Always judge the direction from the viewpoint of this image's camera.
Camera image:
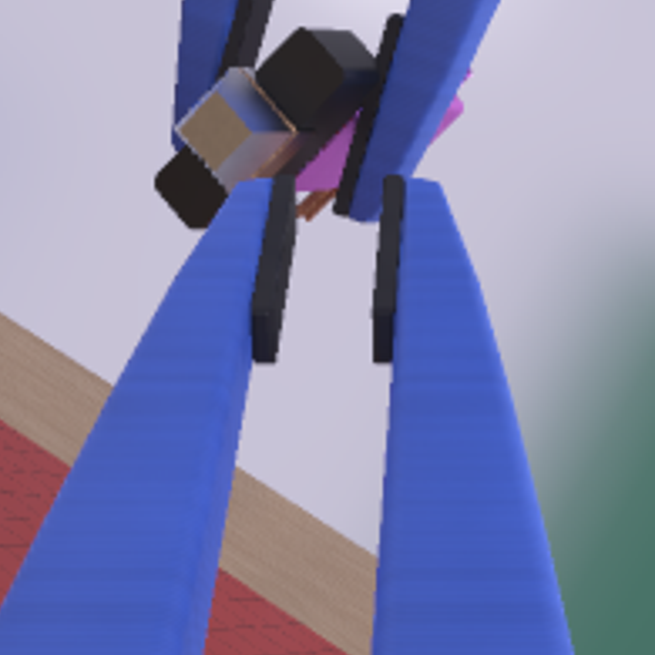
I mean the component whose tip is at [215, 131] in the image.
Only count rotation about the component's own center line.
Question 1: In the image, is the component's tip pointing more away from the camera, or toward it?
Toward

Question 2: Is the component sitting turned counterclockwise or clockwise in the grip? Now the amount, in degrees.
Clockwise, 30 degrees
